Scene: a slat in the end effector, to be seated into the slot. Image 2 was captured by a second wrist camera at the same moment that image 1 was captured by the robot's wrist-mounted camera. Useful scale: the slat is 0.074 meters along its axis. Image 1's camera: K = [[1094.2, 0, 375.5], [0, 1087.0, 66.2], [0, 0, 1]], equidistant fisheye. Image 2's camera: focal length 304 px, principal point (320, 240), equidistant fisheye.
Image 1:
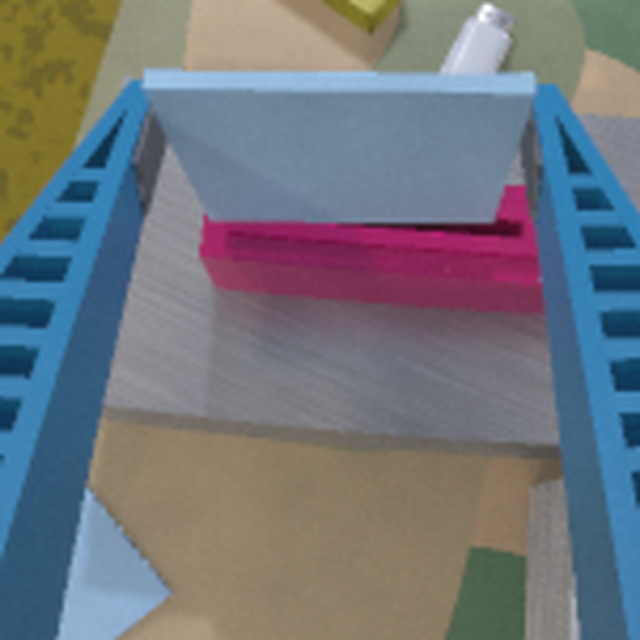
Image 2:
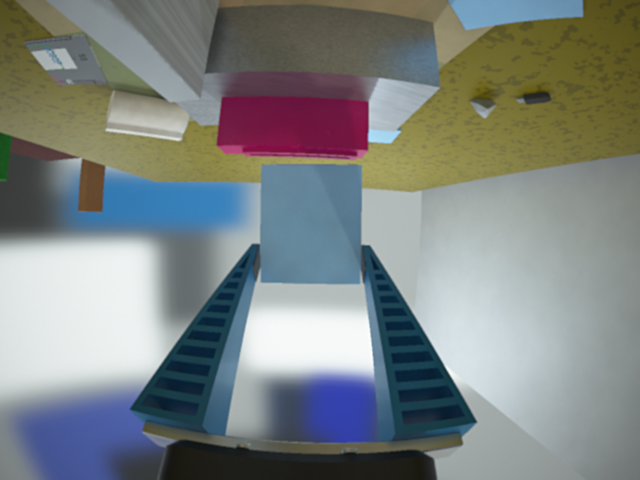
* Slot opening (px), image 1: (384, 218)
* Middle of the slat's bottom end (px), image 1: (350, 215)
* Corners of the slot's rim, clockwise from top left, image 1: (246, 198), (523, 220), (522, 237), (244, 215)
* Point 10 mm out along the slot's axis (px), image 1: (385, 205)
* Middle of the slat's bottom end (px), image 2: (311, 164)
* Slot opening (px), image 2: (299, 155)
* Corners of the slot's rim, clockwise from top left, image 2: (249, 153), (350, 157), (349, 158), (250, 155)
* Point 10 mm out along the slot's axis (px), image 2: (299, 171)
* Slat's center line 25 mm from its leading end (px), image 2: (310, 204)
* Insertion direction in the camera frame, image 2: [0.04, -1.00, -0.06]
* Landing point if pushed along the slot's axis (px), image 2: (311, 155)
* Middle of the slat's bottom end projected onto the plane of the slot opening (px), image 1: (350, 222)

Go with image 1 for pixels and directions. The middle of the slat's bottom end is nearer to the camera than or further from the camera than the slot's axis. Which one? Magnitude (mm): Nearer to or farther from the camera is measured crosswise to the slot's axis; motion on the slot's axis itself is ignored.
1 mm nearer

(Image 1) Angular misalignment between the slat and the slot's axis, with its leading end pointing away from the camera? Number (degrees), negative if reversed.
0

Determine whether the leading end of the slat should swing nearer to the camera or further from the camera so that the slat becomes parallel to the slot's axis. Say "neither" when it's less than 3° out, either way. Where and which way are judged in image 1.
neither

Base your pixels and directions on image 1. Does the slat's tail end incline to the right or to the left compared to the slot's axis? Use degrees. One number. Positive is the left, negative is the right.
2

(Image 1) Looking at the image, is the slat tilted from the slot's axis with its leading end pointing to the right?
Yes

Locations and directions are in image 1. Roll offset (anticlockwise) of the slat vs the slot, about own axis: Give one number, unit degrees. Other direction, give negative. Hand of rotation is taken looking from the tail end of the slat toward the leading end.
4

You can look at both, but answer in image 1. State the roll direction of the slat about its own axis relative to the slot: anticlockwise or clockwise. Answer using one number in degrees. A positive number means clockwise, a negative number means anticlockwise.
-4
